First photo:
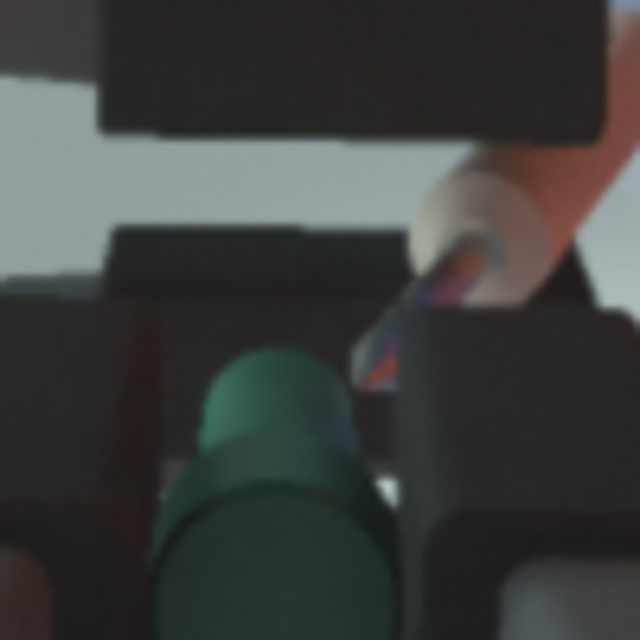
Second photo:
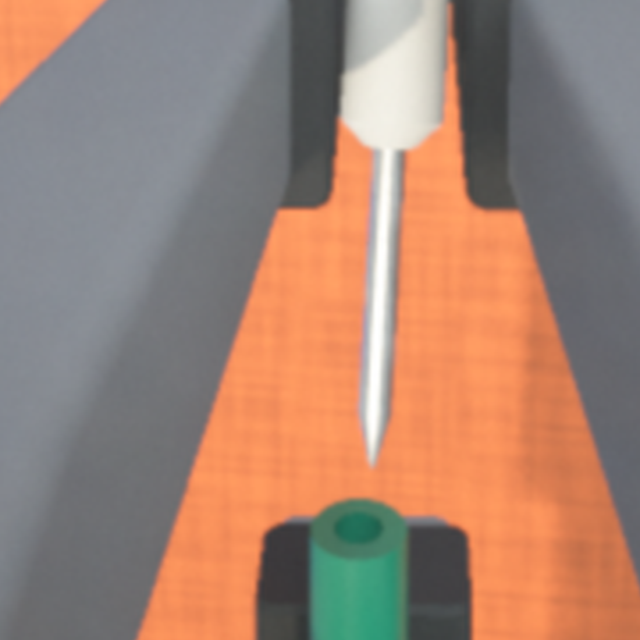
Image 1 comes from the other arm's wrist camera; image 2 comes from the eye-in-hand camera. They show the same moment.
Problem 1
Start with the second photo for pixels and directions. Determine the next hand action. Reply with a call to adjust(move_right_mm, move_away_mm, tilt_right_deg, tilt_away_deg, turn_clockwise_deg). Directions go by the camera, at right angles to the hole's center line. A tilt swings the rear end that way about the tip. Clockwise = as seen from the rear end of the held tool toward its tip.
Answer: adjust(-1.0, -3.6, -3, -16, 0)
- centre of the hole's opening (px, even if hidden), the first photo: (278, 420)
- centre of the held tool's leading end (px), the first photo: (358, 388)
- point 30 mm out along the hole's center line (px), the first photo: (281, 259)
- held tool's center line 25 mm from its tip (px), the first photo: (481, 240)
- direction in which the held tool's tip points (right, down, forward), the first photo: [-0.29, 0.23, -0.93]
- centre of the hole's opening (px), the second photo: (358, 528)
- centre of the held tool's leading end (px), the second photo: (372, 466)
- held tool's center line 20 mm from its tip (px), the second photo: (388, 180)
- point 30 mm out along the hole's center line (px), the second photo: (358, 121)
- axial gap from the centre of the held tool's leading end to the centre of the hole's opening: 2.3 mm
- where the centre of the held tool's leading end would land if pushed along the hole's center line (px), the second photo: (372, 495)
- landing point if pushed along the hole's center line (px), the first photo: (359, 402)
